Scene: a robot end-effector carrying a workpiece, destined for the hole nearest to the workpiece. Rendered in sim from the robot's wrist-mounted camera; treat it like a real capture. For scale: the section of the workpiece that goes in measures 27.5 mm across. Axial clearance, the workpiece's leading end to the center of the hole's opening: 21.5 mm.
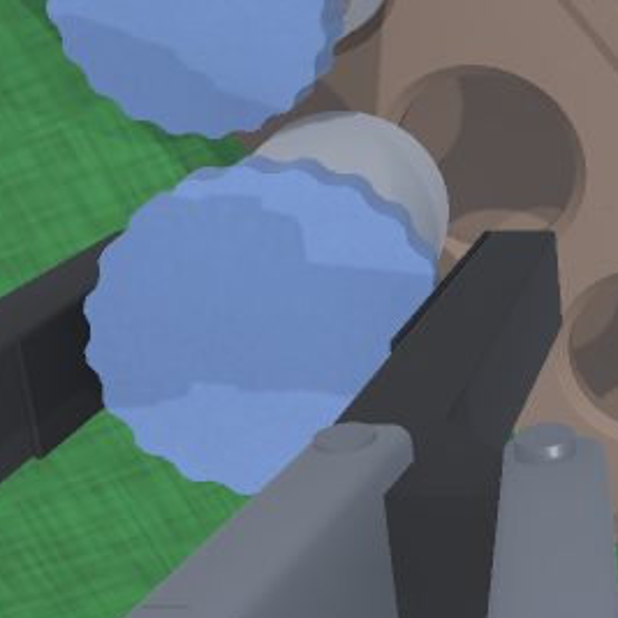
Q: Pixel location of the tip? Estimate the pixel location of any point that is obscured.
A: (347, 207)
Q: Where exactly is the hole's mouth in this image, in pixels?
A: (481, 167)
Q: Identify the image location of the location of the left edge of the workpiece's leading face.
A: (253, 211)
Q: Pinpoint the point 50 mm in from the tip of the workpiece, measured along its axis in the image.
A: (292, 300)
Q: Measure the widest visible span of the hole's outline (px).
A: 189 px
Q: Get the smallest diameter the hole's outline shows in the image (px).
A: 167 px
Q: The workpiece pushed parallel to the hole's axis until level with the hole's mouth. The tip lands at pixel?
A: (393, 160)
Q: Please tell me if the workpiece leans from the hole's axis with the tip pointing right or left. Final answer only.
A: Left
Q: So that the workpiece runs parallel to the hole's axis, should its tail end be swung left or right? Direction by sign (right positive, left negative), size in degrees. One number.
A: -13
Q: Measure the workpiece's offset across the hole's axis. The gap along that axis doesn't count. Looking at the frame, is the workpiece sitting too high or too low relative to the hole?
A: Too high
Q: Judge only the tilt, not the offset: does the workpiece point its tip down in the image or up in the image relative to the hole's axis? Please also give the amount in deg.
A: Down, 8°
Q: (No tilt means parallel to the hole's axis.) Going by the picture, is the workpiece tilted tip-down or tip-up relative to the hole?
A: tip-down
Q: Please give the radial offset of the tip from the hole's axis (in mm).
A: 13 mm
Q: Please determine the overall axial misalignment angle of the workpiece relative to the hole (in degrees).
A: 15°
